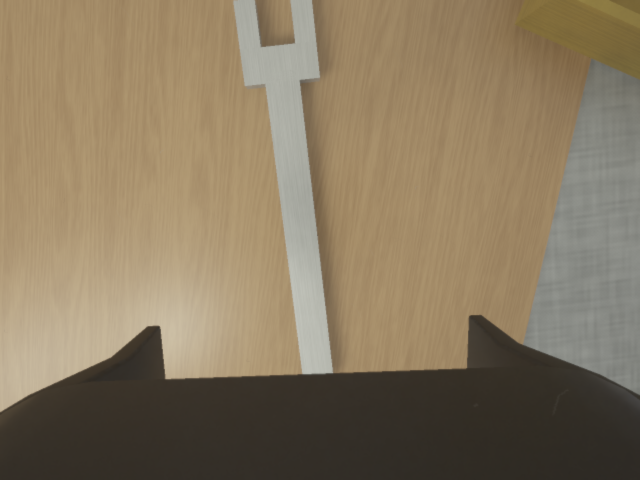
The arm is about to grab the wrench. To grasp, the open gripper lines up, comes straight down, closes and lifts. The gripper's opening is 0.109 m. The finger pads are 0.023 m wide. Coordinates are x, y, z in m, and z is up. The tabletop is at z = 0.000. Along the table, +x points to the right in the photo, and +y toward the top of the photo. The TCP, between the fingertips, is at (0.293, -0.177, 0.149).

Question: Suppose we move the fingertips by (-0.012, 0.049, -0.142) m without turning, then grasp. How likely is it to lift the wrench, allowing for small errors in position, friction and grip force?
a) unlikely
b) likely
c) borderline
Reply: b

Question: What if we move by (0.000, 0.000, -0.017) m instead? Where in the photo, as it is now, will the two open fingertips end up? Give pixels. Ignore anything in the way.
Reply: (178, 336) and (452, 326)

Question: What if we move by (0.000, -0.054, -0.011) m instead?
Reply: (181, 468) and (449, 458)
